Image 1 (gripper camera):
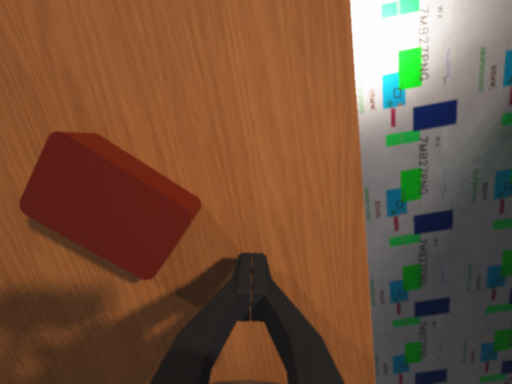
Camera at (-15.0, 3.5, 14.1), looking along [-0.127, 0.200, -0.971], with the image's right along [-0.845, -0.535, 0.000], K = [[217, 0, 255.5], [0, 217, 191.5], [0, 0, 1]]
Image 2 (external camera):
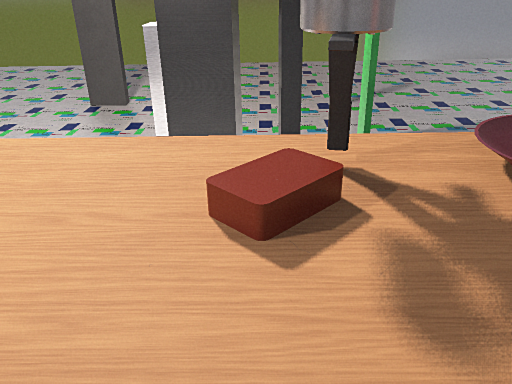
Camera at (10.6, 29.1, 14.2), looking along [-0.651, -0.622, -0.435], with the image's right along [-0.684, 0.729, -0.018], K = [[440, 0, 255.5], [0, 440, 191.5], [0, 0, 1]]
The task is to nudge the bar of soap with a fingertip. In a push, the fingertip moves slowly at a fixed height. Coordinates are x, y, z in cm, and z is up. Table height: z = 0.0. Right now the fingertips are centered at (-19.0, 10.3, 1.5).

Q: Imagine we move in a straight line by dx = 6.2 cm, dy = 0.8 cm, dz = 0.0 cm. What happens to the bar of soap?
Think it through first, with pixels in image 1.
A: The push goes from (252, 264) to (160, 226).
In image 1, it goes mostly left.
The center of mass is at (119, 205).
The push's line passes through the center of mass.
Pushing left, through the center of mass, slides it with almost no turn.
Answer: It slides along with almost no turn.

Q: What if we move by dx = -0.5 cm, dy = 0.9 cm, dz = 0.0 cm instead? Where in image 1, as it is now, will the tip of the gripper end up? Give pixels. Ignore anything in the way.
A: (251, 278)

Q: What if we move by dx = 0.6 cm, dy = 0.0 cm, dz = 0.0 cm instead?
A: (243, 259)
